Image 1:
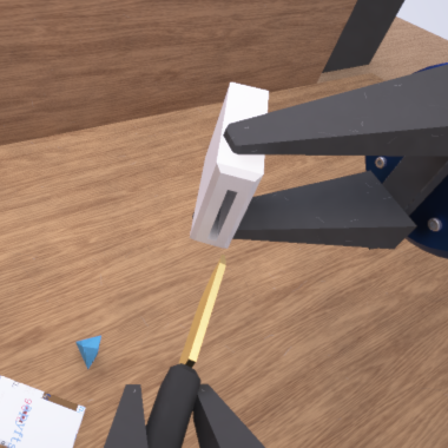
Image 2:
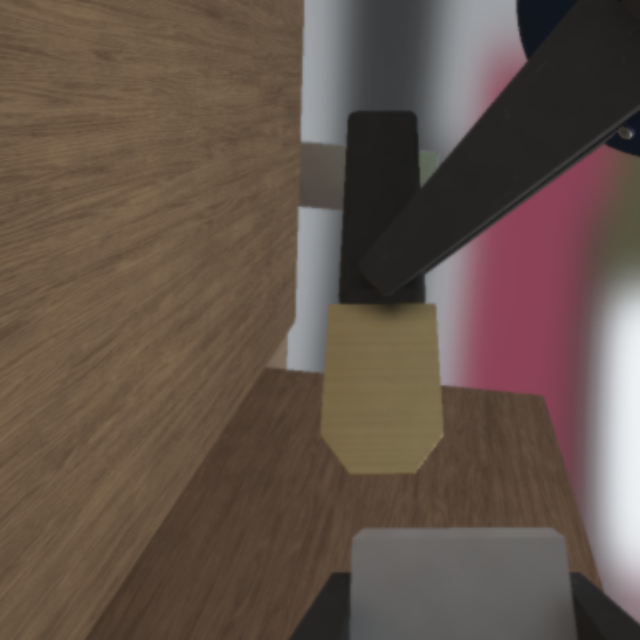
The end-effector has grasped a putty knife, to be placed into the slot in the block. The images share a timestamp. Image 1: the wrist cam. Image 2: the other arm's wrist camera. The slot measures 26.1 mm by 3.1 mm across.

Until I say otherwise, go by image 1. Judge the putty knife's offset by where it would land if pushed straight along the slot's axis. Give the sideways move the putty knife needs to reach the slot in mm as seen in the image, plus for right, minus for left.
-1.1 mm
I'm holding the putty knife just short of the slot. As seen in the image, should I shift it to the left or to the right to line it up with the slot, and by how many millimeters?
To the left, 1.1 mm
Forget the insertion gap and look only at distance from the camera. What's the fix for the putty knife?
Move it toward the camera.
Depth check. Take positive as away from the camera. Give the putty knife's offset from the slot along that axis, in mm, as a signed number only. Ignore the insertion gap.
+12.7
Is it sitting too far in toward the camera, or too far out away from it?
Too far out away from it
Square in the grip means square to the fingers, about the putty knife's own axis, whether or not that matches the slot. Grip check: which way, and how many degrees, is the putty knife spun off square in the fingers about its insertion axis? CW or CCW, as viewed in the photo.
CW 8°
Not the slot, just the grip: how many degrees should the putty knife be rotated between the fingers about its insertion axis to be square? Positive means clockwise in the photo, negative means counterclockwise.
-8°
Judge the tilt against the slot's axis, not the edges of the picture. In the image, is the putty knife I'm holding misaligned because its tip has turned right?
Yes
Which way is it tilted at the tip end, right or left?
right
